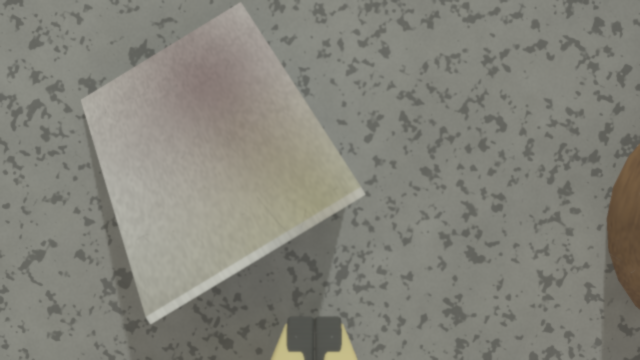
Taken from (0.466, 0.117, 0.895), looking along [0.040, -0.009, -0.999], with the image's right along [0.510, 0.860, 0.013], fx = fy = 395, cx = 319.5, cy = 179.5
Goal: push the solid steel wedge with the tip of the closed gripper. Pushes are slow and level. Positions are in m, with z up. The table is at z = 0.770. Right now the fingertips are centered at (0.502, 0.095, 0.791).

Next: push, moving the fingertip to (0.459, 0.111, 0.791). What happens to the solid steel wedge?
It slides, and turns counterclockwise by about 20° (seen from above).

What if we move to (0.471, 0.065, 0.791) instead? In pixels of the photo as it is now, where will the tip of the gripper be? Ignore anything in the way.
(152, 282)

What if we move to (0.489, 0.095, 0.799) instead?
(286, 291)
